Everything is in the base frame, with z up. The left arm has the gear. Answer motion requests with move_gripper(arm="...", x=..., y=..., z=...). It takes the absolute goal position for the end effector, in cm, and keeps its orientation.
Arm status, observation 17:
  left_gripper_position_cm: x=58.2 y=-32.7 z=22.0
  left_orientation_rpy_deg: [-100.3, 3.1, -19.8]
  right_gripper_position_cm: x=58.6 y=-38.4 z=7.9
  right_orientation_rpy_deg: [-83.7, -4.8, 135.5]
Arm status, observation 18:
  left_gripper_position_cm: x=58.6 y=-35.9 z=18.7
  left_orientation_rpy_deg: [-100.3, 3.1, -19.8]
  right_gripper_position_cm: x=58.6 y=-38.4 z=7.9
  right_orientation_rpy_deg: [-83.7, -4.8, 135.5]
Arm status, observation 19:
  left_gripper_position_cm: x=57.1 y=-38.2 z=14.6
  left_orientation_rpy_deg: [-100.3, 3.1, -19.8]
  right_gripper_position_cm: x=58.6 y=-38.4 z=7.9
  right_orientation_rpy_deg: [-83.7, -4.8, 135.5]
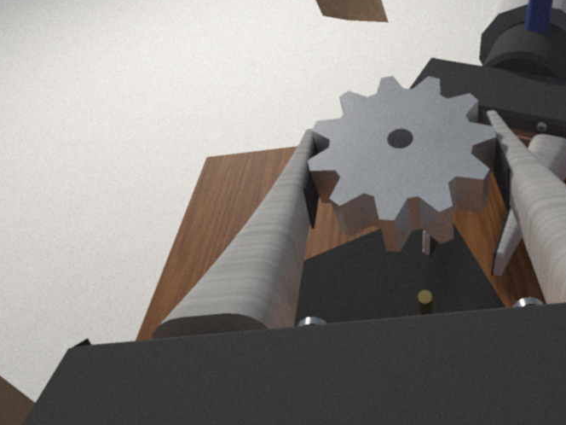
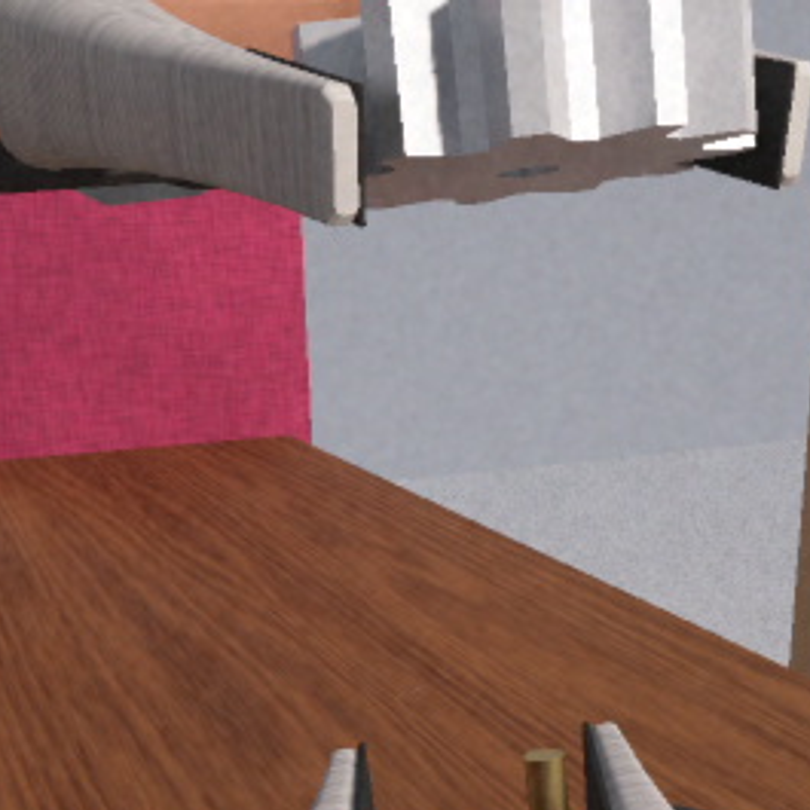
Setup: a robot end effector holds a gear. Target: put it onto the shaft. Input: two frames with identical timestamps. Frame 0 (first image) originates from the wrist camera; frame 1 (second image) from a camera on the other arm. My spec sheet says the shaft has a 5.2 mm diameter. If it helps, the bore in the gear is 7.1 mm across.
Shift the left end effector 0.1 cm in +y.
move_gripper(arm="left", x=57.1, y=-38.1, z=14.6)
